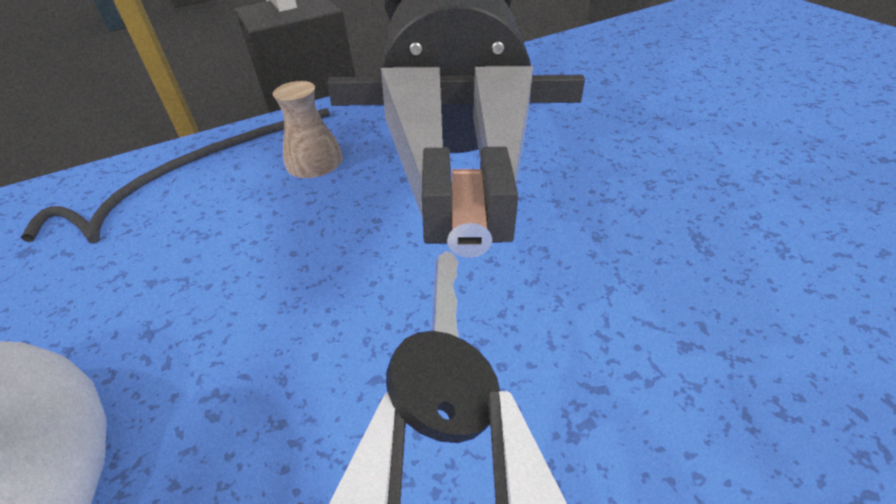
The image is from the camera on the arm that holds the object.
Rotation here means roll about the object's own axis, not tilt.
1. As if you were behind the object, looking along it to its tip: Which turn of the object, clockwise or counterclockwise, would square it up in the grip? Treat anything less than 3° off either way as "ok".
Counterclockwise

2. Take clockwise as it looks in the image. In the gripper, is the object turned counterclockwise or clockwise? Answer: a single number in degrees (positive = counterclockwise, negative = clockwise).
-23

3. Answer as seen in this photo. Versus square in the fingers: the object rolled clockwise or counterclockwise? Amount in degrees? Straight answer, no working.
Clockwise, 23°

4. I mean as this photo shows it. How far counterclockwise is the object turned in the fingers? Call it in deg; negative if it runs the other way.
-23
